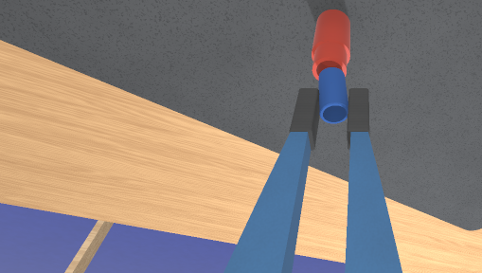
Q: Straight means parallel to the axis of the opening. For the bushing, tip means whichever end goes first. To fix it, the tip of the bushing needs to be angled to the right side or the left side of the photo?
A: It needs to be angled to the right side.
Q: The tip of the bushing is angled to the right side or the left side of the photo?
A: It is angled to the left side.
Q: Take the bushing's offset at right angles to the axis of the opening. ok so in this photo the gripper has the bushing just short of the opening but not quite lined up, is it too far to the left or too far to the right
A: too far to the right
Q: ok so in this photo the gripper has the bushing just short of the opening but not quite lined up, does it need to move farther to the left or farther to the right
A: farther to the left
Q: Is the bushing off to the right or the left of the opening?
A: It's off to the right.
